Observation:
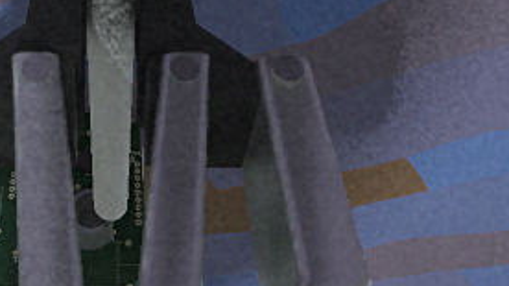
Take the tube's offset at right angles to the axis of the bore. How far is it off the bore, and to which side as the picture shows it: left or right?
6 mm to the right
